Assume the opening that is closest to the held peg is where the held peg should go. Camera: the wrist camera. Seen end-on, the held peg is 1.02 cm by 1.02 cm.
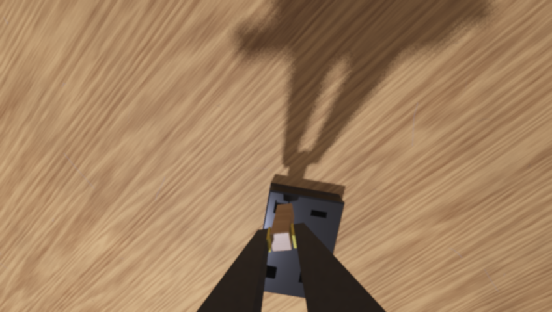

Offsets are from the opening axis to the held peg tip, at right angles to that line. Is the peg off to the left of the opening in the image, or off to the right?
It's off to the right.
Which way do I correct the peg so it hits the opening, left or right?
left
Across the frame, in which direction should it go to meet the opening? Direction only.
left
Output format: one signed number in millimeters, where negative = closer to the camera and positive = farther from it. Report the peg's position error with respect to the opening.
-2.6
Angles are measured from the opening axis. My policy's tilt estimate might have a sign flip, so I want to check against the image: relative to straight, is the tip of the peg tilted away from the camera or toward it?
The tip is tilted toward the camera.
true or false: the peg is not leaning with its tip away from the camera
true
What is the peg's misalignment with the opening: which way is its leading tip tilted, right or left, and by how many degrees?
Right, 6 degrees
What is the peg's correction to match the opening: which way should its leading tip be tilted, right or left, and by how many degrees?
Left, 6 degrees
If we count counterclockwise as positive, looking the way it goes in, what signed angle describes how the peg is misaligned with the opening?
19°
